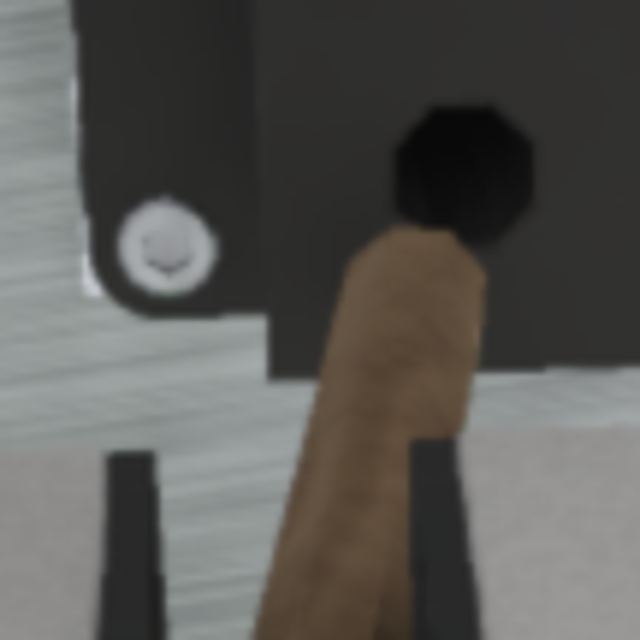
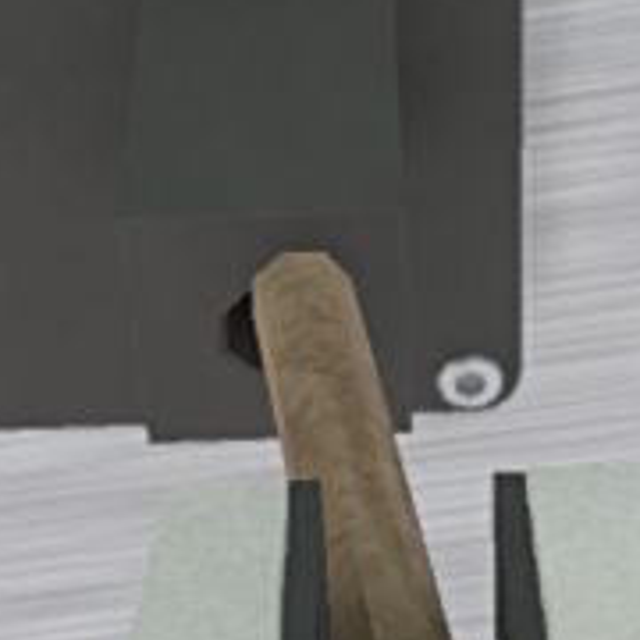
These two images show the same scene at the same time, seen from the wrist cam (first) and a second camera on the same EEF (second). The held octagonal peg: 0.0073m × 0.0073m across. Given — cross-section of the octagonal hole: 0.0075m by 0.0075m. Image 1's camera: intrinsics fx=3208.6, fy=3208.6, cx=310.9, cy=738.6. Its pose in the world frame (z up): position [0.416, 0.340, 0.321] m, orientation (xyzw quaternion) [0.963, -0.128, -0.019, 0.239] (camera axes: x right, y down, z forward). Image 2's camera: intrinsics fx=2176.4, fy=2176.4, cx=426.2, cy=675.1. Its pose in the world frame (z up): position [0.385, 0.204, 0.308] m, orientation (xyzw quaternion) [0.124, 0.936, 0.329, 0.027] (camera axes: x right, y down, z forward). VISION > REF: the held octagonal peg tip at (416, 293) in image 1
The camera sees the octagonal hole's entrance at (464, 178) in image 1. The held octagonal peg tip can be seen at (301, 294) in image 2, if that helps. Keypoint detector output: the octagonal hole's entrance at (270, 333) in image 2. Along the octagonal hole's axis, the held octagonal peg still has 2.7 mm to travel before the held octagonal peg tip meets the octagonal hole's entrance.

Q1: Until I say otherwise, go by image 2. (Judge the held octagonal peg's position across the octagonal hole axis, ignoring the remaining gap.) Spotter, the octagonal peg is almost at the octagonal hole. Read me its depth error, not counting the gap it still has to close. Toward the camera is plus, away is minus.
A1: +5.7 mm
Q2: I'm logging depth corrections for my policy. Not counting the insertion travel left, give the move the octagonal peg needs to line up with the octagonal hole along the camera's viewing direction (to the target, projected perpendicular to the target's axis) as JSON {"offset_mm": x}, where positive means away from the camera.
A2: {"offset_mm": 5.7}
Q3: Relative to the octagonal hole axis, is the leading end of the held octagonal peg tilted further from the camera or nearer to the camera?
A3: further
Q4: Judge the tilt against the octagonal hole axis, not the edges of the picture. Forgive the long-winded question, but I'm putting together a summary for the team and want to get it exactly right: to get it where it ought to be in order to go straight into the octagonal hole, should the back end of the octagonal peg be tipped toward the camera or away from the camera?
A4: Away
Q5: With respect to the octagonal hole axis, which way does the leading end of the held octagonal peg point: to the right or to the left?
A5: left
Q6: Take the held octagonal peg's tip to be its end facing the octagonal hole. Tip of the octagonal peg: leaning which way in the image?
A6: Left
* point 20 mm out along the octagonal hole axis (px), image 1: (491, 267)
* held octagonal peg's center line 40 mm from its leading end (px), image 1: (345, 634)
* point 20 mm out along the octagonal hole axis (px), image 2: (265, 495)
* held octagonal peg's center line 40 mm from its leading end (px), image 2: (373, 592)
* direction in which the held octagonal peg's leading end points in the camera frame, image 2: [-0.16, -0.60, 0.78]
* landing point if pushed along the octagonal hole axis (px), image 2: (301, 273)
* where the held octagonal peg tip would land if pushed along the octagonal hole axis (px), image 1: (413, 280)
